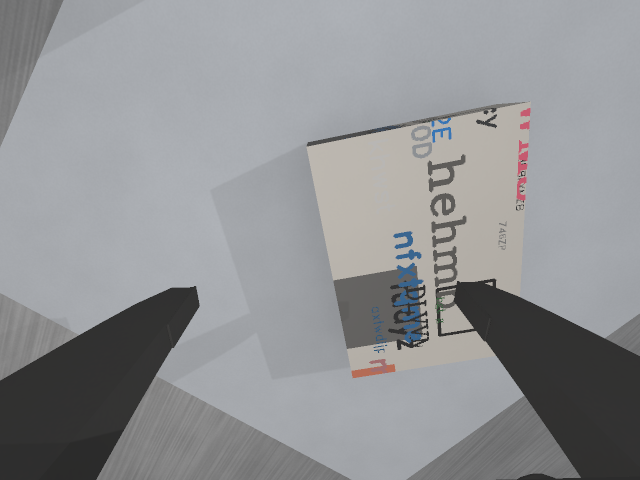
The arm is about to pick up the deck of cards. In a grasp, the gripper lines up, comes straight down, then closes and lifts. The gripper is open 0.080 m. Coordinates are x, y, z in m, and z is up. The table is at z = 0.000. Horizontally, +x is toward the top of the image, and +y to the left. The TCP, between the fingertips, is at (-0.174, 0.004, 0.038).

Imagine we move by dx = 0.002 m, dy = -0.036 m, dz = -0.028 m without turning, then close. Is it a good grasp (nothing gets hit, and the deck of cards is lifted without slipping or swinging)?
Yes.

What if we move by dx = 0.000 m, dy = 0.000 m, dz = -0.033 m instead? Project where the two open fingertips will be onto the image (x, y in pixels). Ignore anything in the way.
(226, 253) and (421, 249)

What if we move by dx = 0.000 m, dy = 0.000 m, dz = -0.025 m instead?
(220, 261) and (428, 257)
